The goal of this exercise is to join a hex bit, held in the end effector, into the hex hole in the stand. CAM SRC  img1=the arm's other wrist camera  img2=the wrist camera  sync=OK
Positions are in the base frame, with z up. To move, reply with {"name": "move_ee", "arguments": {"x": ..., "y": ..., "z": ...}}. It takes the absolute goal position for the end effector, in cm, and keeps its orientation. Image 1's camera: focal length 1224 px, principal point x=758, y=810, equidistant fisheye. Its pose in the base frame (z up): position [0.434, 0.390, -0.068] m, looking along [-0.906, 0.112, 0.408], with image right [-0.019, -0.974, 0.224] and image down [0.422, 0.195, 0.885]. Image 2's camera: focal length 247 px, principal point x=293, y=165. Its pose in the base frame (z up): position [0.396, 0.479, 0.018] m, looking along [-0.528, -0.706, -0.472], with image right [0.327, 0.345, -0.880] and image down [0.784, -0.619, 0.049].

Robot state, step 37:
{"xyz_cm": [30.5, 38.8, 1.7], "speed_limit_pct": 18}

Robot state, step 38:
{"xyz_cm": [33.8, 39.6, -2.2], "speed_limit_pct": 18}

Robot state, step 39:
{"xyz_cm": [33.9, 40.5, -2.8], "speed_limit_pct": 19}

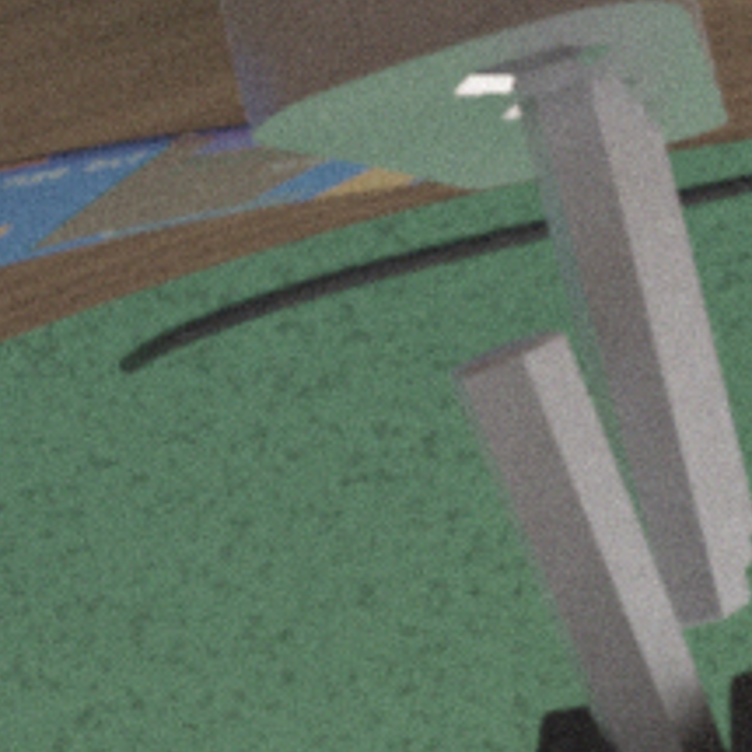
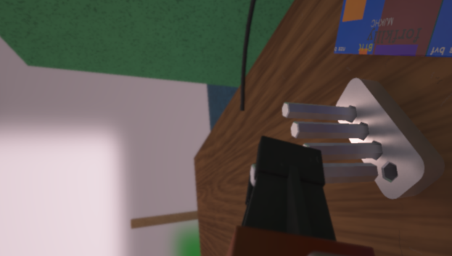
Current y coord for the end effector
40.5 cm

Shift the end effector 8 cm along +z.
{"name": "move_ee", "arguments": {"x": 33.9, "y": 40.5, "z": 5.2}}

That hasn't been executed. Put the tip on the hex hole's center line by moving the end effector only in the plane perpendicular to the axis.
{"name": "move_ee", "arguments": {"x": 33.5, "y": 39.9, "z": -2.8}}
